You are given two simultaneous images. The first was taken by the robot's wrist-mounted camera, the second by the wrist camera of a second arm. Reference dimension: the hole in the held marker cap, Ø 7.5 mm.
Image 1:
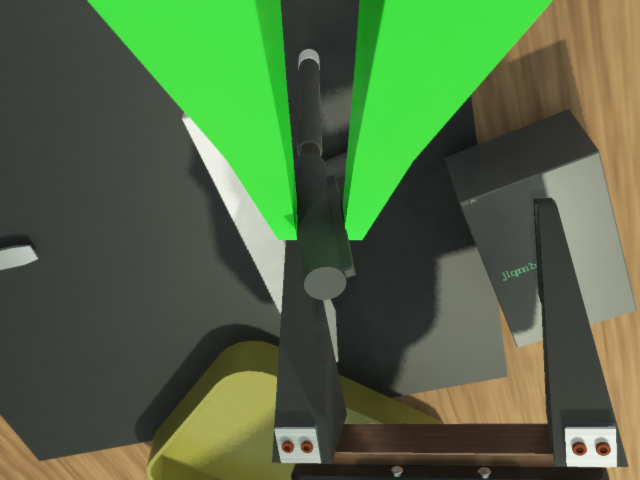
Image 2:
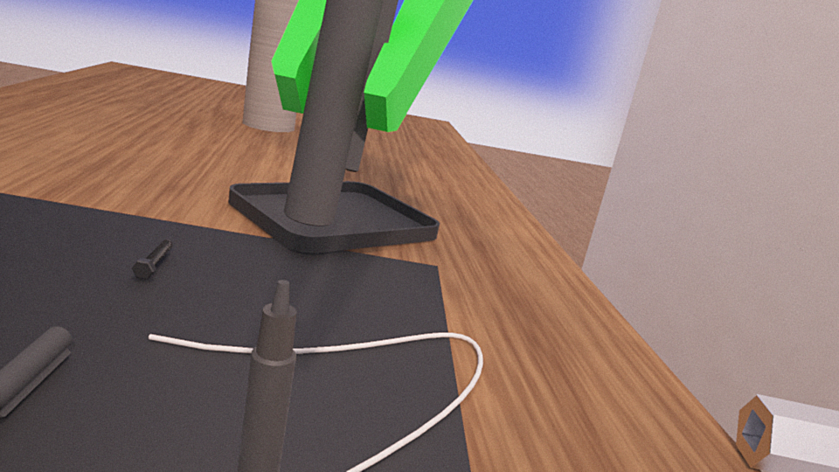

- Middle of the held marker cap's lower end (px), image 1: (309, 166)
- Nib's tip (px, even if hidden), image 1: (309, 174)
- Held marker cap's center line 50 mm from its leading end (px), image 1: (323, 273)
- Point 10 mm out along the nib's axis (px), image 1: (309, 192)
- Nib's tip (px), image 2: (283, 282)
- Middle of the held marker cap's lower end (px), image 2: (308, 217)
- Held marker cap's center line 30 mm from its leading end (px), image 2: (342, 58)
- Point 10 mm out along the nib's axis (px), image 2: (290, 231)
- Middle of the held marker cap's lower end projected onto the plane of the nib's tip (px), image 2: (301, 266)
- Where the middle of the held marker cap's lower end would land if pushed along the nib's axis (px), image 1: (309, 149)
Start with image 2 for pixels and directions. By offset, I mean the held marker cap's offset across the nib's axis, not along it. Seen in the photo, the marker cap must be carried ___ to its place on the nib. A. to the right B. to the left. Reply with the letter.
B
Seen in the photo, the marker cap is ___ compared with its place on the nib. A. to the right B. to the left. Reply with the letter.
A
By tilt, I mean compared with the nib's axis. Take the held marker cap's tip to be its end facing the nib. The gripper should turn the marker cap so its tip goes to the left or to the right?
So the tip goes to the right.
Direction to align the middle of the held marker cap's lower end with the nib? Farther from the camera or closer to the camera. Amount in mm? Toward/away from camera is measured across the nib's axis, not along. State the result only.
Closer, 8 mm
